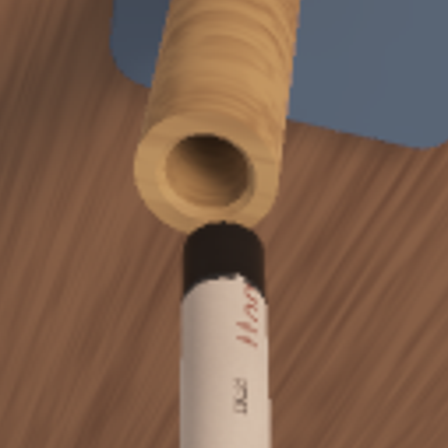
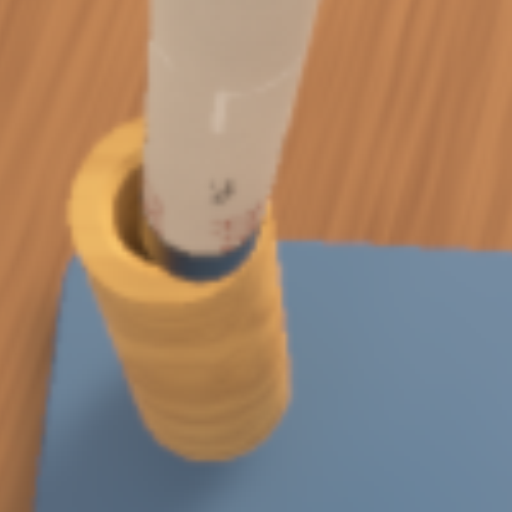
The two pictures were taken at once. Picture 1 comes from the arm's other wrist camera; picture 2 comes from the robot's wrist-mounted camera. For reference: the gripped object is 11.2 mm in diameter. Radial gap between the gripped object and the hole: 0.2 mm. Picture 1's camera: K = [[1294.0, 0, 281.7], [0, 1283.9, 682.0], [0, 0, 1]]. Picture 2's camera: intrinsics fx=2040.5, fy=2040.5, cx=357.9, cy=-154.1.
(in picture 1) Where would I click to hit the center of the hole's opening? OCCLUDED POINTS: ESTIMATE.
[206, 177]

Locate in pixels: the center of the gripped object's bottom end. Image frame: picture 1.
[223, 248]

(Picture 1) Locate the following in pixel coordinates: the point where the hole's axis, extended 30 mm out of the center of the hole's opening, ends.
[180, 325]

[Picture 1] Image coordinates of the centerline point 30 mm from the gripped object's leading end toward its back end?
[224, 416]

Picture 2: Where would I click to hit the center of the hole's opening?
[169, 206]

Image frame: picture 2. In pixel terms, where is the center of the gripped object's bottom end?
[200, 226]

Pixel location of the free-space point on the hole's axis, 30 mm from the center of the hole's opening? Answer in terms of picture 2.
[141, 91]

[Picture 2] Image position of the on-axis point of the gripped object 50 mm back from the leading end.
[227, 43]

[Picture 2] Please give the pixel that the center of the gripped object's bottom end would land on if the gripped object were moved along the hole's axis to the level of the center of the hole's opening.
[205, 253]

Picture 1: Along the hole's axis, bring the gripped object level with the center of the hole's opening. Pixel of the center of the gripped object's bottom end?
[229, 211]

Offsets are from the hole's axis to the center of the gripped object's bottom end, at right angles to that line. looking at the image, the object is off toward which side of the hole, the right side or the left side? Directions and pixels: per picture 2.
the right side

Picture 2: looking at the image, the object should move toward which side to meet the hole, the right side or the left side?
the left side

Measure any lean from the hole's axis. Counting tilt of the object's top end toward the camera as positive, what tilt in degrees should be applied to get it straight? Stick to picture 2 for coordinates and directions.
-5°

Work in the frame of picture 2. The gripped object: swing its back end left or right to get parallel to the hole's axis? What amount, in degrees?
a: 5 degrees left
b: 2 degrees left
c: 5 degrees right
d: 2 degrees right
a

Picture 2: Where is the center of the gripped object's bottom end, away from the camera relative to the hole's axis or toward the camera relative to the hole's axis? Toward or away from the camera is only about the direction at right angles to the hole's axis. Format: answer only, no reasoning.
toward

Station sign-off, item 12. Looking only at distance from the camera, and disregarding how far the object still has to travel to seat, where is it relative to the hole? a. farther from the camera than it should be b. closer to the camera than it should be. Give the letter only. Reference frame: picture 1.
a
